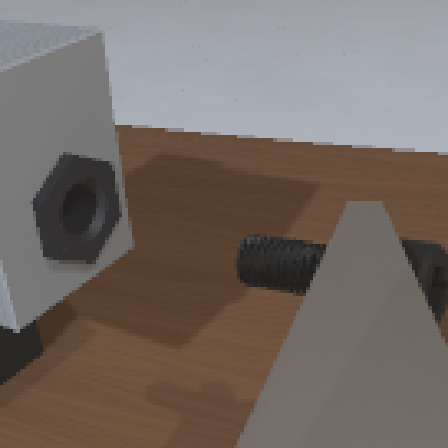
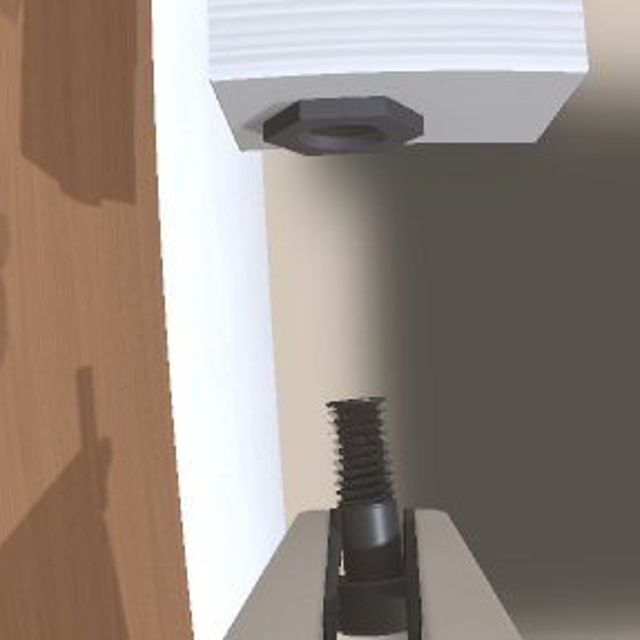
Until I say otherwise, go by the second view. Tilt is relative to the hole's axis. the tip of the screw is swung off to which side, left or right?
left
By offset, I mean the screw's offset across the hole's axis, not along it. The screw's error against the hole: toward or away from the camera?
Toward
